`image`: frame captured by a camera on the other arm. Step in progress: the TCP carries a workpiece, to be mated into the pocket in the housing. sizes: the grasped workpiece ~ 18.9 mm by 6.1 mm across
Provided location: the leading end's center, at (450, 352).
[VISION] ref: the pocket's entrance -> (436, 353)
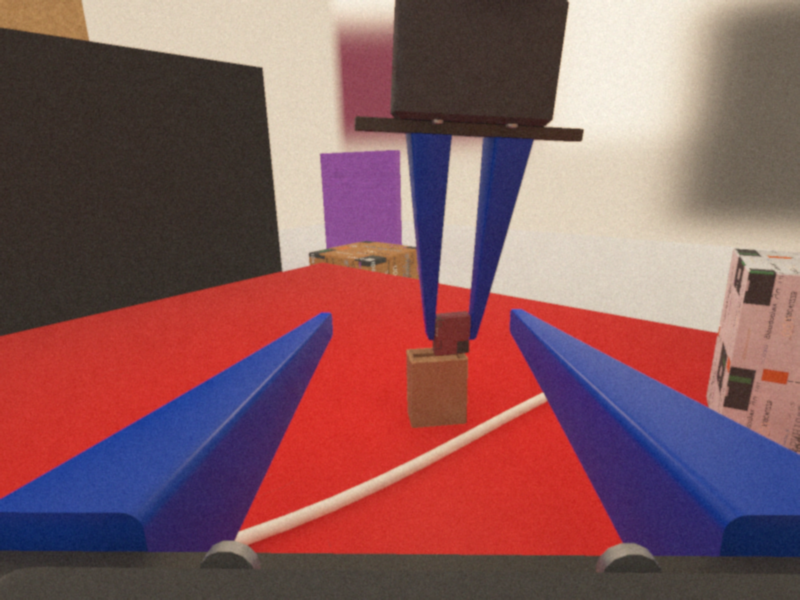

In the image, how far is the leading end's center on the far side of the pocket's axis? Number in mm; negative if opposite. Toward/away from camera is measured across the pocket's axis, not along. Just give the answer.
-3.9

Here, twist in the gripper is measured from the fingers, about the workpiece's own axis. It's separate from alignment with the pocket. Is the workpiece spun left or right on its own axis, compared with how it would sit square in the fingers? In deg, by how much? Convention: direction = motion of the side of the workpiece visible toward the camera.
Right, 3°

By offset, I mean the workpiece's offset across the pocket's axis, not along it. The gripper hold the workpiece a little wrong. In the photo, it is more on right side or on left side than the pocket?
Right side

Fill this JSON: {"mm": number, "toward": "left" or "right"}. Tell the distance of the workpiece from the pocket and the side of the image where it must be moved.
{"mm": 7.9, "toward": "left"}

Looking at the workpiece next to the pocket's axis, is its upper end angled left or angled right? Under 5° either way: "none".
none
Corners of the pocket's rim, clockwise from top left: (412, 351), (455, 348), (461, 356), (415, 360)
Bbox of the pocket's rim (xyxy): [412, 348, 461, 360]
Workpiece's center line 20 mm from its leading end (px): (451, 319)
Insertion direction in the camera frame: [0.02, 0.96, 0.28]
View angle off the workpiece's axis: 61°
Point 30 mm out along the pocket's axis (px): (436, 302)
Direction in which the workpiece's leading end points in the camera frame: [0.02, 0.93, 0.37]
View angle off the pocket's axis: 67°
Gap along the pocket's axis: 2.3 mm
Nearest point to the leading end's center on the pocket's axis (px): (436, 349)
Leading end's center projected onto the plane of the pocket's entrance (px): (450, 356)
